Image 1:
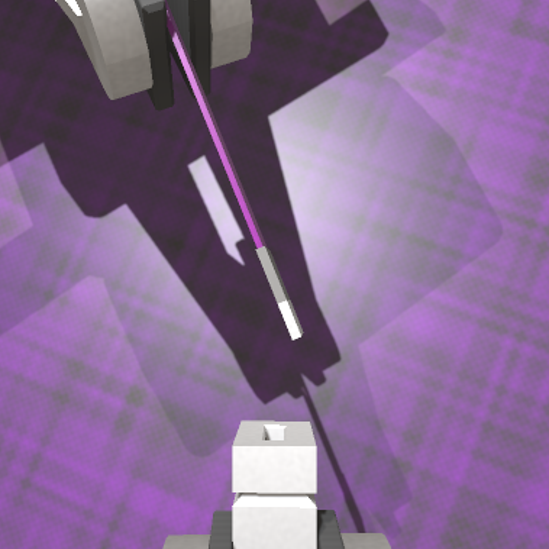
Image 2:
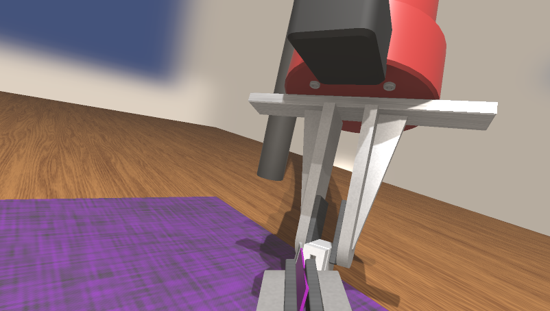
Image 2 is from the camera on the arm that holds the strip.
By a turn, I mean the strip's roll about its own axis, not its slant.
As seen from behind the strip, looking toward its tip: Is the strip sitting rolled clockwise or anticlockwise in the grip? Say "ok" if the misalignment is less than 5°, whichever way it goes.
clockwise

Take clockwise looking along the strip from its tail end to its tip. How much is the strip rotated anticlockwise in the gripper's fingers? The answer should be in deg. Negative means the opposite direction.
-16.9

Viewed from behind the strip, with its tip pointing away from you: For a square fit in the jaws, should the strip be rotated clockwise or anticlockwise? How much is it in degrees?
anticlockwise, 16.9°

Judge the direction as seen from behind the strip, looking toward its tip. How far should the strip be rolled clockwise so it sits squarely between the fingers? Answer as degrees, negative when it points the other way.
-16.9
